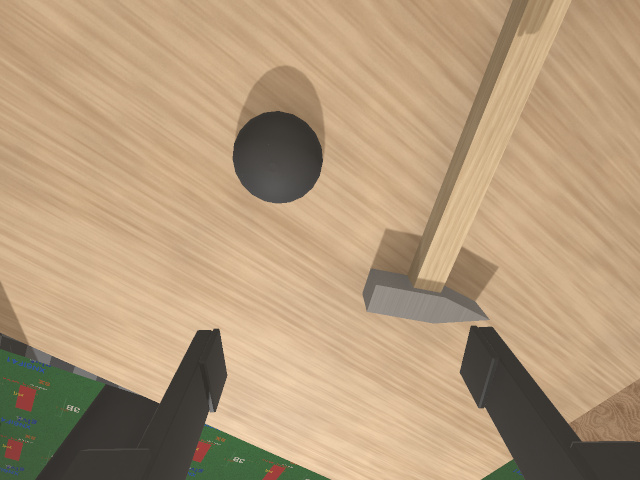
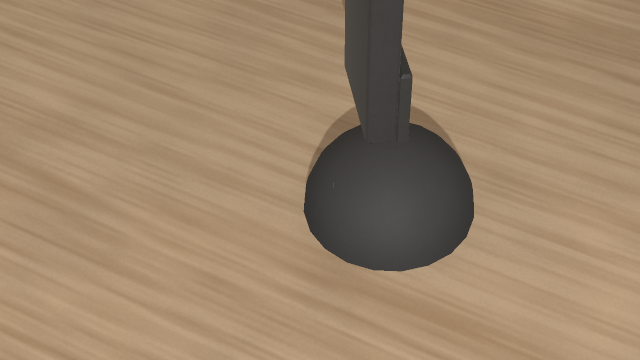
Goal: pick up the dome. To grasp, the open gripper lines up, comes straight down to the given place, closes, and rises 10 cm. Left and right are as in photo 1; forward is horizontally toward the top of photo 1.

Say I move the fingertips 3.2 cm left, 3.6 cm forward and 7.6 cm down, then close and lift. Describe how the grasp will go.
It slips out of the fingers as they lift.
